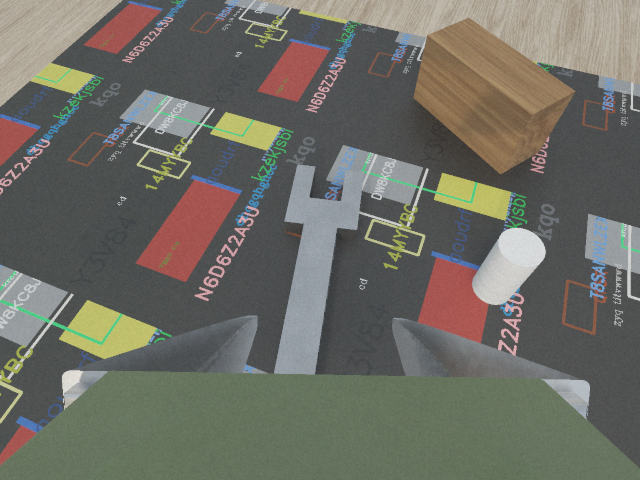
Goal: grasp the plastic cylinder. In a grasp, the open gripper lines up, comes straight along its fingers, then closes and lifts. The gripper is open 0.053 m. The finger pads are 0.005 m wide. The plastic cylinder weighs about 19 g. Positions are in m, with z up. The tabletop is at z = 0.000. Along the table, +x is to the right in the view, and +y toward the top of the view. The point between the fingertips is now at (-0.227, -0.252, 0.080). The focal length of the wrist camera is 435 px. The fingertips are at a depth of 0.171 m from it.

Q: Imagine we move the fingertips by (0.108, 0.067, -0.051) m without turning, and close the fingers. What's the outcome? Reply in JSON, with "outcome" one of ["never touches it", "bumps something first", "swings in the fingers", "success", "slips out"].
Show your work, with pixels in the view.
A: Open fingertips: (464, 244) and (557, 245)
Their height above the table: 0.029 m
Way in: clear.
The fingers overlap it by 0.026 m from their tips.
Width at the pads: 0.023 m
Once gripped, the pads press on it head-on.
Weight: about 19 g
Center of mass: (505, 268)
The pads can hold that.
Answer: {"outcome": "success"}

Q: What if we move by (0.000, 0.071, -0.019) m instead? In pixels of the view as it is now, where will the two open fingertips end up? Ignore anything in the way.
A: (272, 204) and (374, 206)

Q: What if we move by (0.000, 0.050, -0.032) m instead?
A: (272, 253) and (375, 255)
